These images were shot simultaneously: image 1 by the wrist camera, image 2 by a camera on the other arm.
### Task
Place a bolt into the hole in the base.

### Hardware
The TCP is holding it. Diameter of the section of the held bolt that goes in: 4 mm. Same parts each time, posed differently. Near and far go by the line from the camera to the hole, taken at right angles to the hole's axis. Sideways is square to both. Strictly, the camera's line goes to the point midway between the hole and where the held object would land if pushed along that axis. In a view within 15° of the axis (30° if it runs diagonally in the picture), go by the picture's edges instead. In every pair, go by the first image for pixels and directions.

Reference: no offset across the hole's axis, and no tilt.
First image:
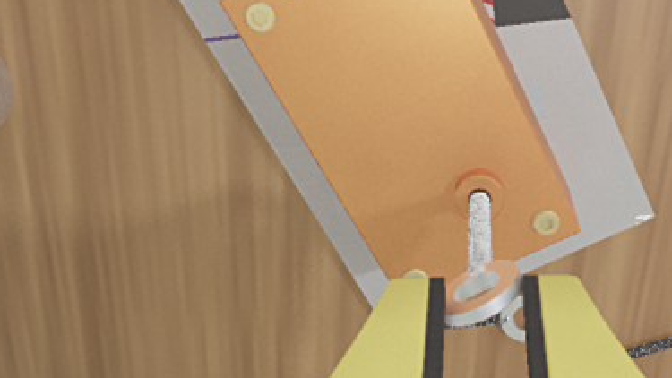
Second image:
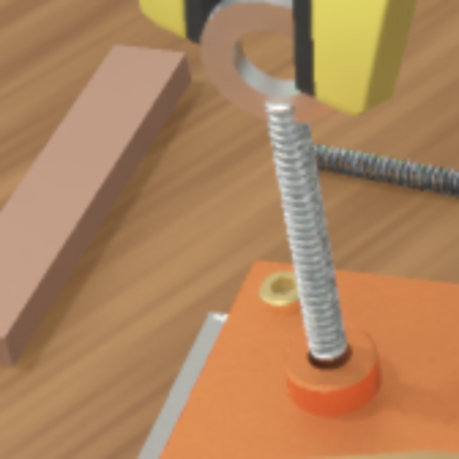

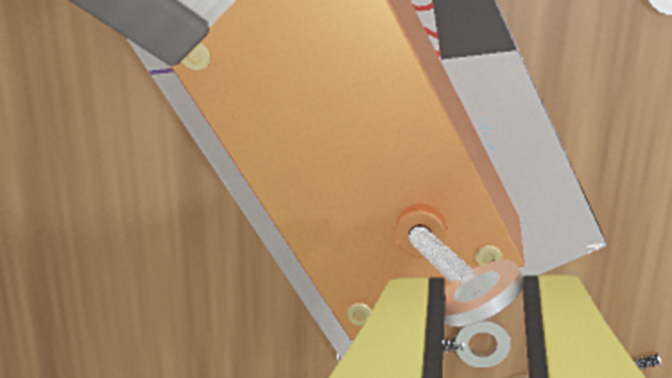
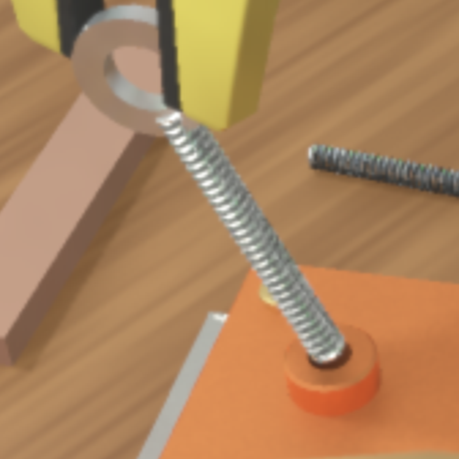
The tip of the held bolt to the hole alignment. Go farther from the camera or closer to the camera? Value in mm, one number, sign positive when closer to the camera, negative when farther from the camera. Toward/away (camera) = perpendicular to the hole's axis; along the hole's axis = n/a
0.0
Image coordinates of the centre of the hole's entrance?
[420, 235]
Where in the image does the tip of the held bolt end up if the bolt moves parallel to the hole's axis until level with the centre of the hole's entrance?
[419, 234]

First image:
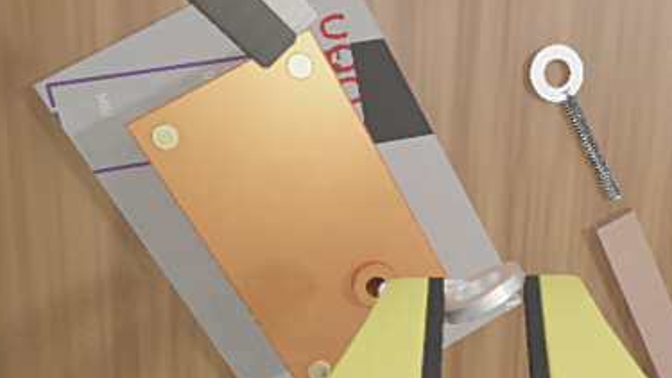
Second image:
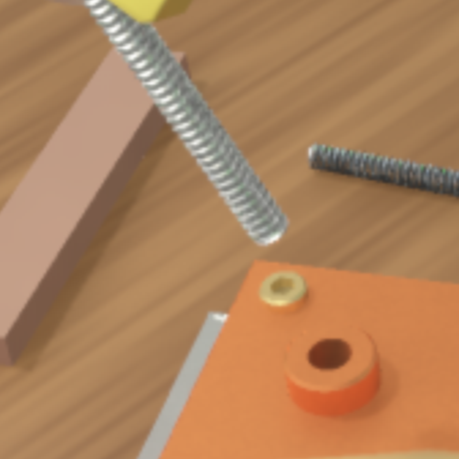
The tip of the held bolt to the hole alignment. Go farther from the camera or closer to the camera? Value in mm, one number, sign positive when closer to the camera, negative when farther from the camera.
-4.1
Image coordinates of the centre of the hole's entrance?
[376, 287]
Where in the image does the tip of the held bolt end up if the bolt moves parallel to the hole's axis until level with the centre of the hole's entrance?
[374, 267]

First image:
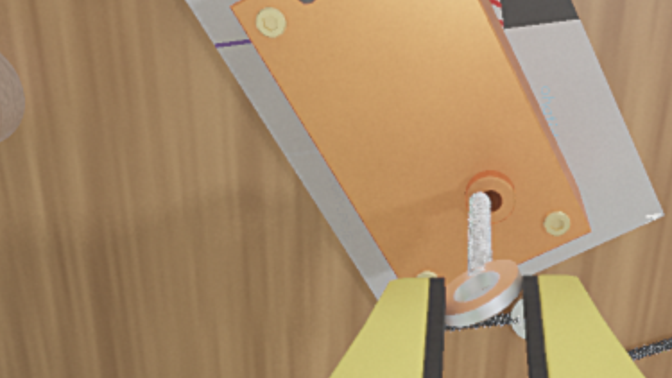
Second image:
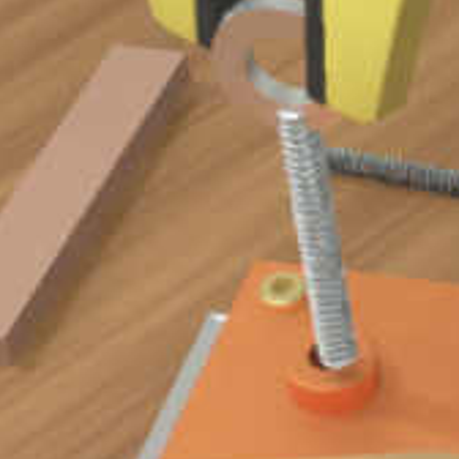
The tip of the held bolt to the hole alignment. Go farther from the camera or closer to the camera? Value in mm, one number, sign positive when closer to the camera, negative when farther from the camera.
-0.6
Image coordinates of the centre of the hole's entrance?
[490, 201]
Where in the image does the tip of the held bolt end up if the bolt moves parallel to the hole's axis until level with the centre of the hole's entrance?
[479, 198]

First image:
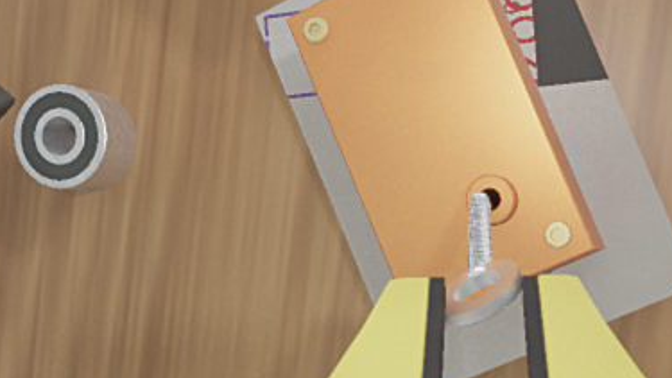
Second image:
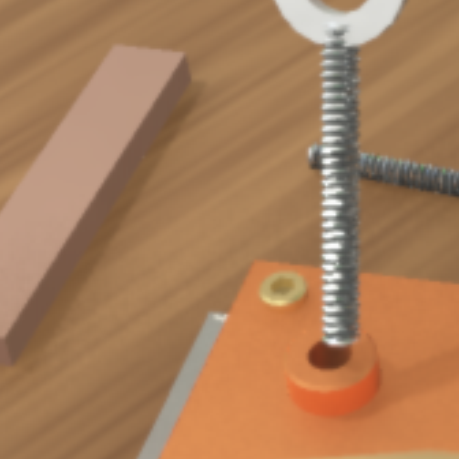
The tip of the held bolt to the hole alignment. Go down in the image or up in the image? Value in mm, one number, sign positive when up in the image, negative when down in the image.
+0.5
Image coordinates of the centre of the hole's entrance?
[489, 199]
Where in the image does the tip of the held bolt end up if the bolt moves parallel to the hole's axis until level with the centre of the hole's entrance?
[482, 202]

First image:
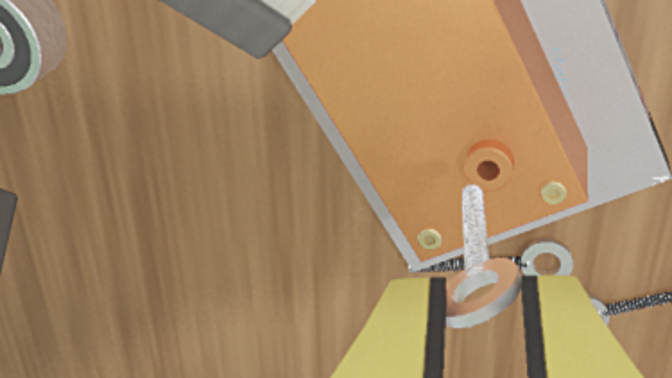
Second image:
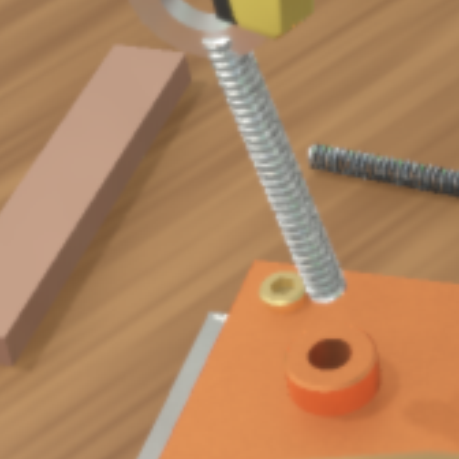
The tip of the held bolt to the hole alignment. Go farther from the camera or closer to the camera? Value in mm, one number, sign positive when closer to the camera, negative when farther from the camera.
-0.1
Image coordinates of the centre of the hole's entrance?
[488, 170]
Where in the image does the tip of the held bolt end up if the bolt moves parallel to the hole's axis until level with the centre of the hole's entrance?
[477, 167]
